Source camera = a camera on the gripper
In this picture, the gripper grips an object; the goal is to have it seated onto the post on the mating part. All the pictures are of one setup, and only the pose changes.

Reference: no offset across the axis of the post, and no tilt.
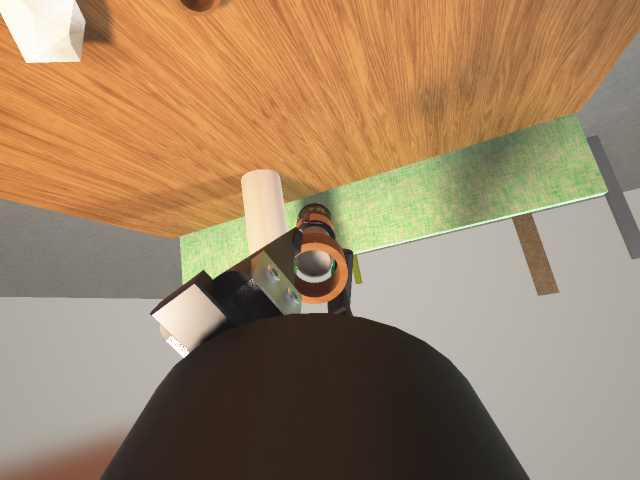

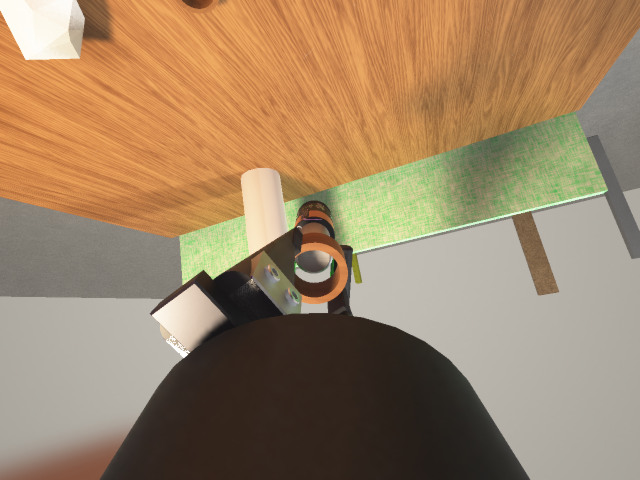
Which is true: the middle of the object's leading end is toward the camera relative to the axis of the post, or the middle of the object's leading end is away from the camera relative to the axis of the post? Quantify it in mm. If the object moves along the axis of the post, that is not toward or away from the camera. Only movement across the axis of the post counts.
2 mm away

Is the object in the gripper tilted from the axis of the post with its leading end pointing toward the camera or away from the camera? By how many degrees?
0°

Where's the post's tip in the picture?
x=313, y=257

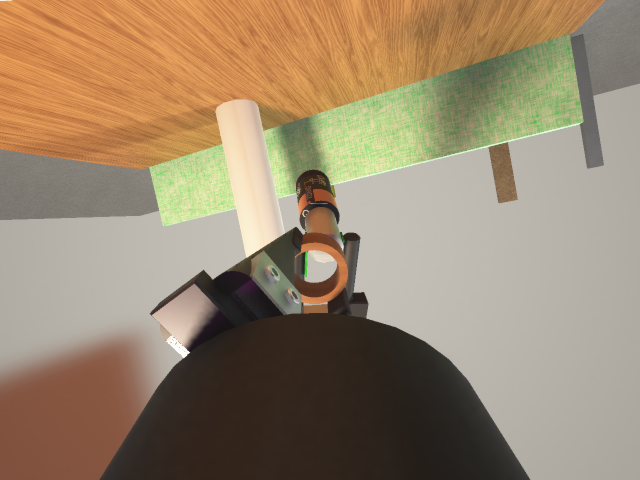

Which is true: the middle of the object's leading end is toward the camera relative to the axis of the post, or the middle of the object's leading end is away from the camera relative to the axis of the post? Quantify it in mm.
6 mm toward

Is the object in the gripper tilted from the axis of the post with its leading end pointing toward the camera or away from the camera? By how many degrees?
17° away

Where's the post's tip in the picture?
x=326, y=250
